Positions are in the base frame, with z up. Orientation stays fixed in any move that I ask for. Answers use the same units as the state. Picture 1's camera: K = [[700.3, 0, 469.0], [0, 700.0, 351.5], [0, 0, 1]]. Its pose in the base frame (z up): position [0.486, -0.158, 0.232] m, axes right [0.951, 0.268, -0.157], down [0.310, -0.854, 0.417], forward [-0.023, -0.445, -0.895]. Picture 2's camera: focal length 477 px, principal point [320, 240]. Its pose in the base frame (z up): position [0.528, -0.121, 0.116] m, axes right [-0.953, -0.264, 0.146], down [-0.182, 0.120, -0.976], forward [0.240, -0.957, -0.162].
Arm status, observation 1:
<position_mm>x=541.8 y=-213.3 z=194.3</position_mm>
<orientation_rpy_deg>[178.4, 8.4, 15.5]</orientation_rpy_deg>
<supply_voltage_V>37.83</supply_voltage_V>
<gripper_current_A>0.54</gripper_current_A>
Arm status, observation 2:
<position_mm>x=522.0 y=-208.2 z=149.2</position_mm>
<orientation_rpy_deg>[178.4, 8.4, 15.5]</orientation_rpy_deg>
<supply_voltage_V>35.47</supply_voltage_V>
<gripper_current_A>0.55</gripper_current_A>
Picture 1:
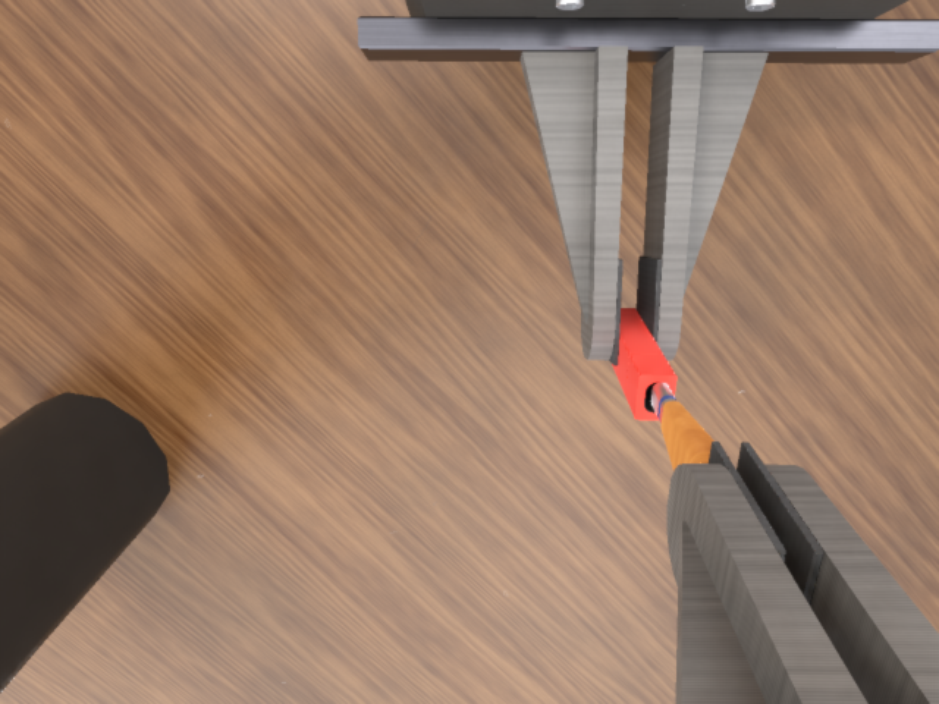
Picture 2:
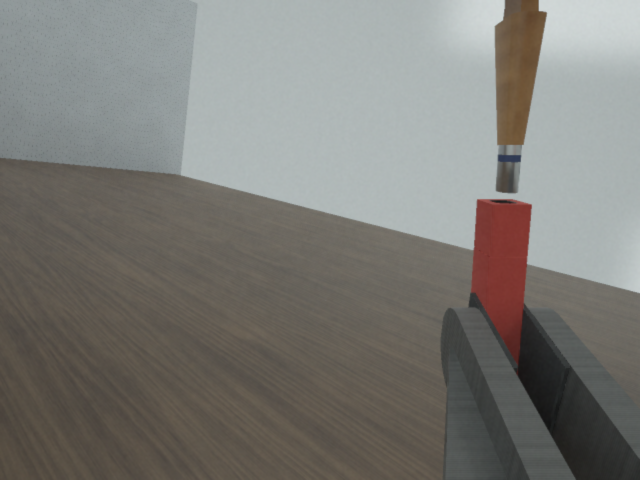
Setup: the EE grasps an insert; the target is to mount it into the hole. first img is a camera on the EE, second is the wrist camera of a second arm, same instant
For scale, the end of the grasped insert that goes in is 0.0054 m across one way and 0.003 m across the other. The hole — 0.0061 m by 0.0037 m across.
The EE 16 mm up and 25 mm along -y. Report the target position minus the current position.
x=0.0 y=-25.0 z=16.0
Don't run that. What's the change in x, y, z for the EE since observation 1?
x=-19.8 y=5.1 z=-45.1
